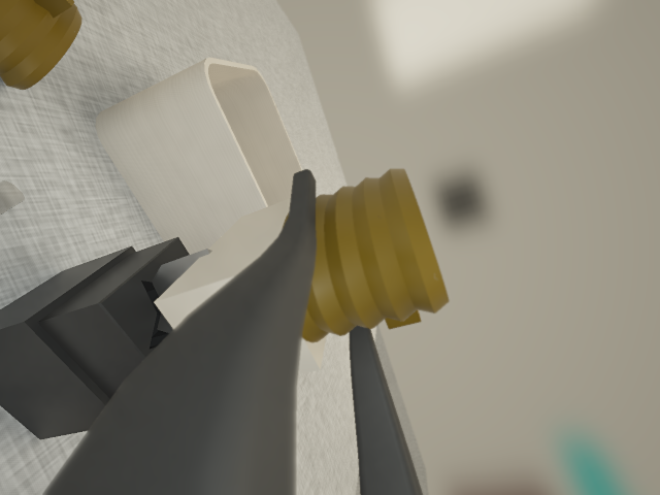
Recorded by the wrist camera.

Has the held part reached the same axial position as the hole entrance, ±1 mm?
Yes
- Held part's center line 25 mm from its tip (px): (249, 282)
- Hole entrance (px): (179, 311)
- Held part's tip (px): (179, 304)
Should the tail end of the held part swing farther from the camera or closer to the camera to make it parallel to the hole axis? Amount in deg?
1° farther
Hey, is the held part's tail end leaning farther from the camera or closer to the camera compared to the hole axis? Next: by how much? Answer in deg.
1° closer
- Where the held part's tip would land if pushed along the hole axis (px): (177, 305)
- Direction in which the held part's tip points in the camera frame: [-0.92, 0.30, 0.26]
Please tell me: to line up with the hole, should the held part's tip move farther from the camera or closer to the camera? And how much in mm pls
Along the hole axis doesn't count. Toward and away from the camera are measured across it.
0 mm
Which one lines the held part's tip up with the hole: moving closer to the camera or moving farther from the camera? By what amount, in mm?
0 mm
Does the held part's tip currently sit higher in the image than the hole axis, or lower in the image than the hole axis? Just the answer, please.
Higher
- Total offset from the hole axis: 2 mm
